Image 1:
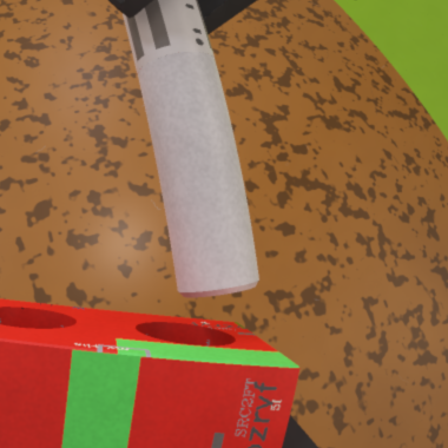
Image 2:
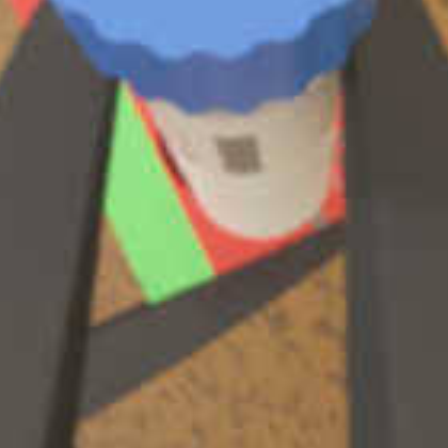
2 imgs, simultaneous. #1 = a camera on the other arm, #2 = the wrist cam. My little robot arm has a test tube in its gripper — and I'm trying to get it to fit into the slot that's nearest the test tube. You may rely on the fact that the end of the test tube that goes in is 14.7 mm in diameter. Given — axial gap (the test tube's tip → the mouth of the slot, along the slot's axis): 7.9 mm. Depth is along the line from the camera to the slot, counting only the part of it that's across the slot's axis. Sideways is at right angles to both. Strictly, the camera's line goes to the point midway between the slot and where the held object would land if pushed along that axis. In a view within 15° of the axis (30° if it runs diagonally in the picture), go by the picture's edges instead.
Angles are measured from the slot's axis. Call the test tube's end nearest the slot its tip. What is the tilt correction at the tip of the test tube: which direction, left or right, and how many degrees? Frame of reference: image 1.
Left, 15°

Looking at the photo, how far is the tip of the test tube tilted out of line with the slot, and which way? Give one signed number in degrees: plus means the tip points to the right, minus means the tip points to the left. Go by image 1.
15°

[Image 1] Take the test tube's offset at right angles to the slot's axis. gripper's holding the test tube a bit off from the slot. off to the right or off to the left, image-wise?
to the right

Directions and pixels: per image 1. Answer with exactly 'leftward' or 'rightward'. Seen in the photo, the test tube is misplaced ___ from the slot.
rightward
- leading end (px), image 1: [219, 290]
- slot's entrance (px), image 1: [185, 332]
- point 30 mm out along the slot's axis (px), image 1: [203, 161]
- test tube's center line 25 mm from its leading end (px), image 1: [195, 151]
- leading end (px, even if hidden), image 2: [261, 173]
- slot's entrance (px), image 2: [236, 129]
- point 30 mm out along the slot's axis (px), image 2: [236, 145]
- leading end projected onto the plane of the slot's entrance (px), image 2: [260, 167]
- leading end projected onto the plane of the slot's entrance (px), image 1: [213, 334]

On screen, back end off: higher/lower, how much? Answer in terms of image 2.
Higher, 15°

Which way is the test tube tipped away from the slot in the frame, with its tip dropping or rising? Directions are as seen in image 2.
dropping
